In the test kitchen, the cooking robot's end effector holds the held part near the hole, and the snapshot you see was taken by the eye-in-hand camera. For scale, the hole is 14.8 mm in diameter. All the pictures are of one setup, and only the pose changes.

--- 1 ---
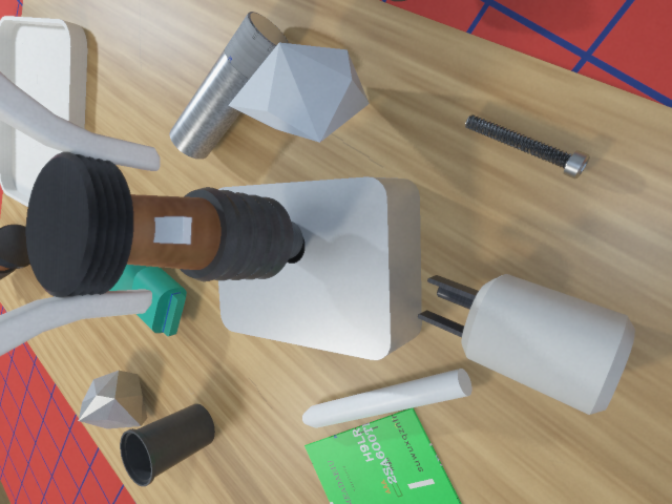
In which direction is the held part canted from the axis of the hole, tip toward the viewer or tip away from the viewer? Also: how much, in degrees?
Away, 1.4°

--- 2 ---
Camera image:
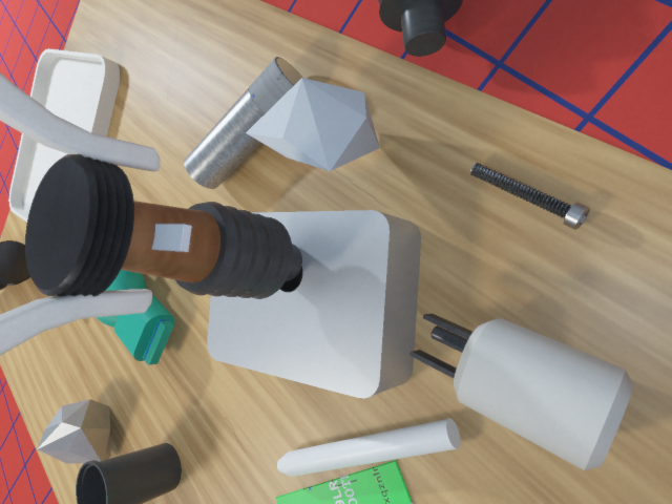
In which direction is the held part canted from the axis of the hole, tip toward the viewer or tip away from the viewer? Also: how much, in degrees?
Toward, 0.2°

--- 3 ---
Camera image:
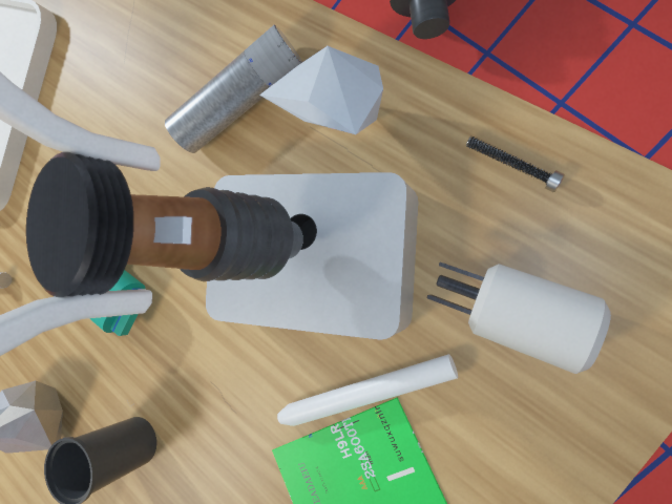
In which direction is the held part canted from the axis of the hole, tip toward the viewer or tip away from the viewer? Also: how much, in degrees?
Toward, 13.8°

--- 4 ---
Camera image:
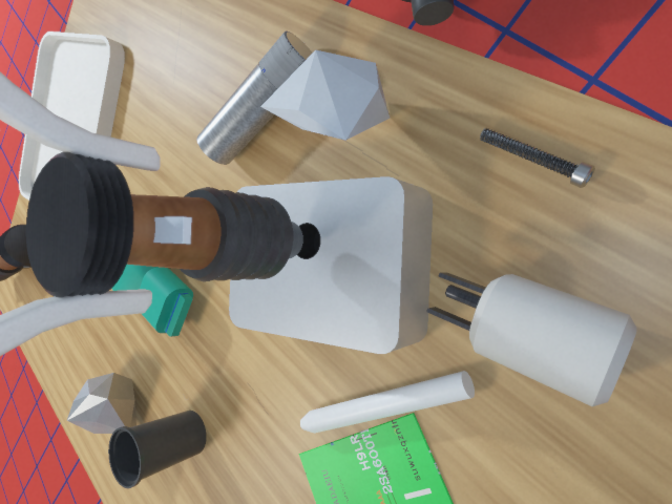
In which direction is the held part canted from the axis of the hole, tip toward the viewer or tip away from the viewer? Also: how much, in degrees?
0.0°

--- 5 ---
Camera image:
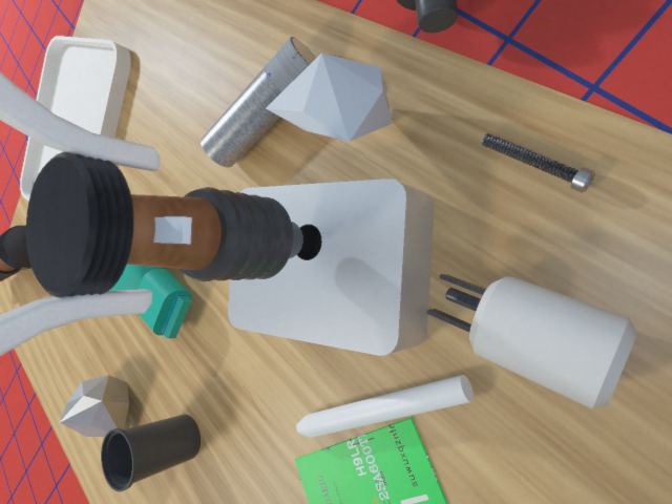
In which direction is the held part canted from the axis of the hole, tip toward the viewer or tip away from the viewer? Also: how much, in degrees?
0.0°
